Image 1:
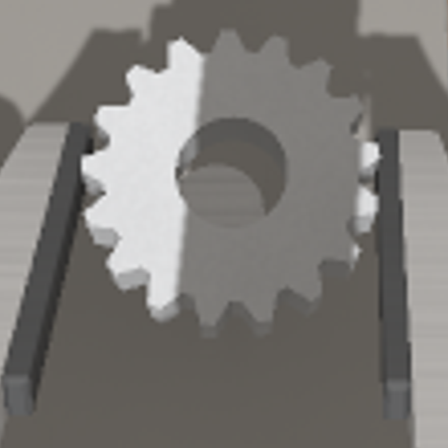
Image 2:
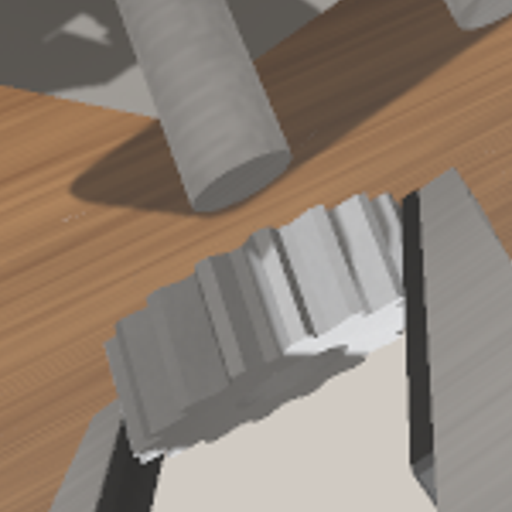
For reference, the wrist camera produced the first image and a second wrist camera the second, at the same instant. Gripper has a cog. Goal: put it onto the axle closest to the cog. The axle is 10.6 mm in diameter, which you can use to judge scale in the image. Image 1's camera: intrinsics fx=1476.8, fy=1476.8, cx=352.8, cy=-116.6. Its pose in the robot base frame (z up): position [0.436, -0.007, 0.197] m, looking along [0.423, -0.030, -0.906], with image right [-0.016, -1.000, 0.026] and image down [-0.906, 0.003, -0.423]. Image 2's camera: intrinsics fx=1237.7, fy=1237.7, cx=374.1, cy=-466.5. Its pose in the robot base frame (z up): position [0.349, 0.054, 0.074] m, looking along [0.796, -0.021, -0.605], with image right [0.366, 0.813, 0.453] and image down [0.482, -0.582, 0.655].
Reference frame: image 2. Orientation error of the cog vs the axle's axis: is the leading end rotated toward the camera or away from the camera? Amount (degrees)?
1° toward
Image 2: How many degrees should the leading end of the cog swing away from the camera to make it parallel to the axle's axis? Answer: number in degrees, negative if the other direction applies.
1
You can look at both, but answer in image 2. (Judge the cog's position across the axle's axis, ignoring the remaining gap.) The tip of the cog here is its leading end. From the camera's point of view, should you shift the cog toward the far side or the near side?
The near side
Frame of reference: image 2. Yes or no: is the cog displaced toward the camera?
No
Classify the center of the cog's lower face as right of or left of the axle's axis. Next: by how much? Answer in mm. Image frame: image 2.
1.9 mm left
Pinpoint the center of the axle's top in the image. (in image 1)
(215,213)
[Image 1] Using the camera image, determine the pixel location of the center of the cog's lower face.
(232,192)
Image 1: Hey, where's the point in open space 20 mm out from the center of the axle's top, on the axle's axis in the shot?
(202,166)
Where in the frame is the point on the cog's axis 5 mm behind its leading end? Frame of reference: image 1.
(232,181)
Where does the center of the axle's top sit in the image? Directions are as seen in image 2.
(242,181)
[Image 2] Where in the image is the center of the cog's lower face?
(257,273)
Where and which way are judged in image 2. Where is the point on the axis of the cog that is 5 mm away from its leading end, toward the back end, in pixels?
(276,330)
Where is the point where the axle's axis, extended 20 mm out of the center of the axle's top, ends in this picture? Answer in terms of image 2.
(330,401)
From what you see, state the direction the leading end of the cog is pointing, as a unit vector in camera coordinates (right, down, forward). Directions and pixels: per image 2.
[-0.42, -0.68, 0.60]
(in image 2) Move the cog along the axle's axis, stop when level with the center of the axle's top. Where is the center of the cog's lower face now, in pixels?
(226,194)
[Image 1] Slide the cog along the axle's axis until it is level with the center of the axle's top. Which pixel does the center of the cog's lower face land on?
(235,209)
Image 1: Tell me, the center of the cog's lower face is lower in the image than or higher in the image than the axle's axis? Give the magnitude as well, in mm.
0.4 mm higher
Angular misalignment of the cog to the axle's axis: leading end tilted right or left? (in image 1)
left
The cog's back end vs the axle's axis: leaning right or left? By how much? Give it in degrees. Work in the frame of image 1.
3° right
